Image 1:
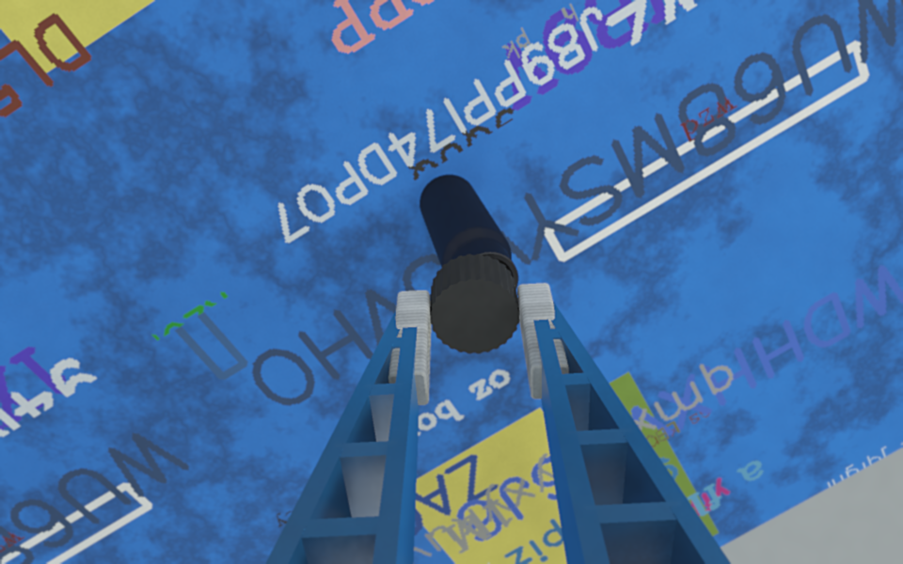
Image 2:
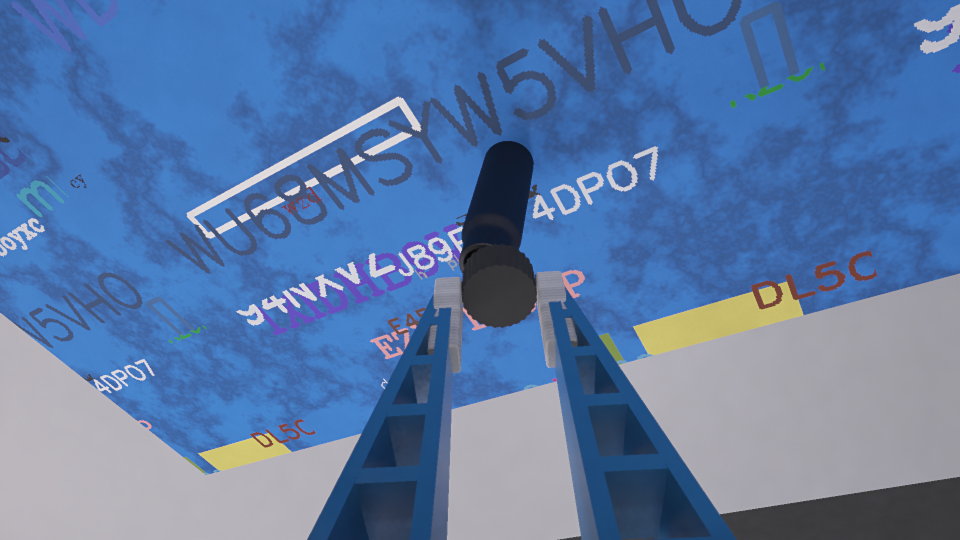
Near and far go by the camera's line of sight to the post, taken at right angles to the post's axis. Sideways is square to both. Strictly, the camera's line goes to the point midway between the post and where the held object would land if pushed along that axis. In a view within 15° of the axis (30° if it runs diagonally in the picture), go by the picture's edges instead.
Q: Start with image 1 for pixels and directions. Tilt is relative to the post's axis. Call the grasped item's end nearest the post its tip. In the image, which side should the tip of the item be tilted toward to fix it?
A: Left
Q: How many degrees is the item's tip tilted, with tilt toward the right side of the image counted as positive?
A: 11°
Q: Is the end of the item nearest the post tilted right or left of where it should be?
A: right
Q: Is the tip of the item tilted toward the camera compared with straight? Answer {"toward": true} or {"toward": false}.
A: {"toward": true}
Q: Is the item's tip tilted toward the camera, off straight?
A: Yes.
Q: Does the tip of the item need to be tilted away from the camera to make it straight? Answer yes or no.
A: yes
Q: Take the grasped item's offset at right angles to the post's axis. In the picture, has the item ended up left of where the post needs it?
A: Yes
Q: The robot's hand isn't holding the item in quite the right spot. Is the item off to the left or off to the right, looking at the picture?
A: It's off to the left.
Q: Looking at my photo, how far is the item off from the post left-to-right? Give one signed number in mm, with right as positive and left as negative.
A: -5 mm
